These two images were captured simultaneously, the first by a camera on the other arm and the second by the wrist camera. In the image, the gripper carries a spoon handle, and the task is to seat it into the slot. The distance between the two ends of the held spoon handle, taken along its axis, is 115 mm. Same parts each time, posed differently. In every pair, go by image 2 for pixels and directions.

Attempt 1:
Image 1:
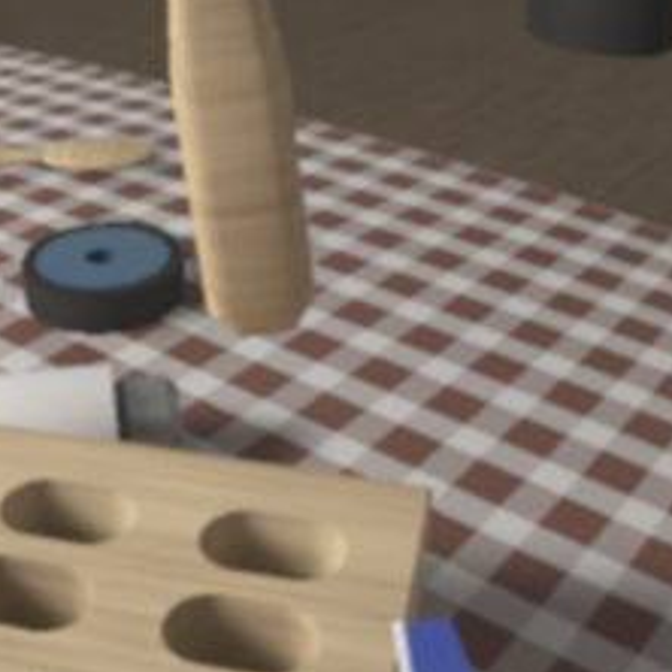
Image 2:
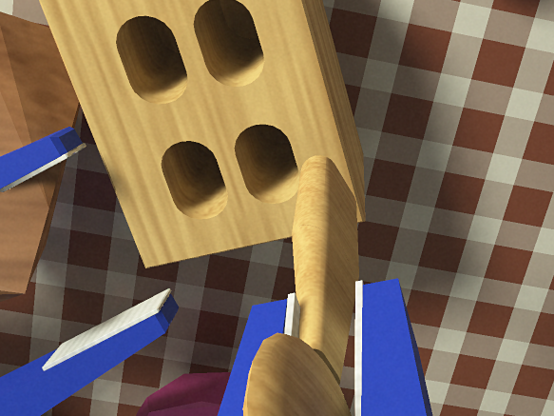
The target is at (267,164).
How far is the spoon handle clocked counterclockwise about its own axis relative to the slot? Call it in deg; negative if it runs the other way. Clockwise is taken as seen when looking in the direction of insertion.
16

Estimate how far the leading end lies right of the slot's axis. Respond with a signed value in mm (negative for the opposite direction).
14.5

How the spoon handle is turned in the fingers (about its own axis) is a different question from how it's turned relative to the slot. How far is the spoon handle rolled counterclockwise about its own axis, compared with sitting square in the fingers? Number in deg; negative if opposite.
17
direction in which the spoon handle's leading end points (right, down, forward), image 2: [-0.02, -0.25, 0.97]

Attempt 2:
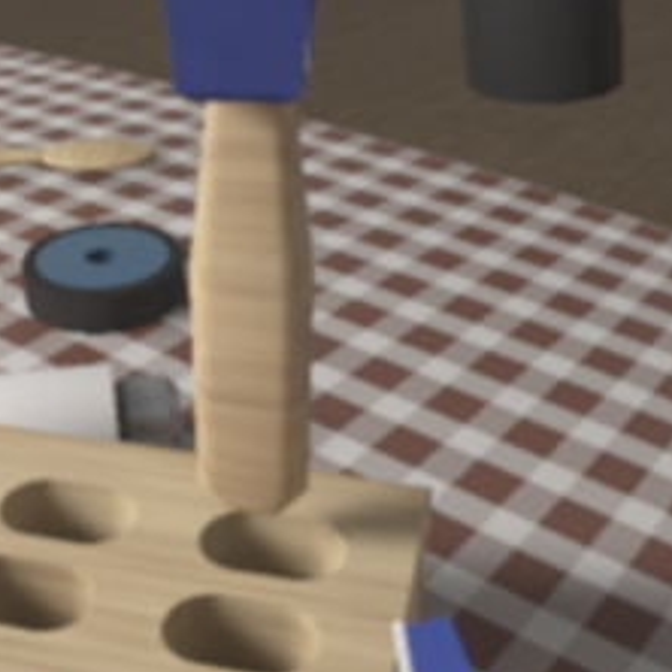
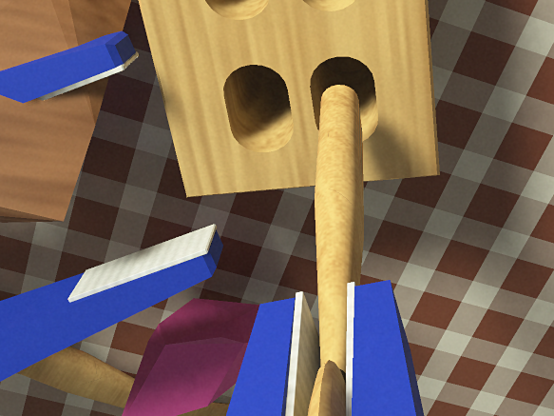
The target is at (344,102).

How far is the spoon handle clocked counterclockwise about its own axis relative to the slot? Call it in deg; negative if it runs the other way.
0

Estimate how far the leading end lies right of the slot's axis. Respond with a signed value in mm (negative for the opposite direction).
-0.4

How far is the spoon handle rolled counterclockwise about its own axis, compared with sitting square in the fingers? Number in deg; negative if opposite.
-8

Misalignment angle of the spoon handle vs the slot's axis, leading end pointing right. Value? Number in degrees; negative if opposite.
0
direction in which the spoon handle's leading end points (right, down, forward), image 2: [-0.01, -0.50, 0.87]
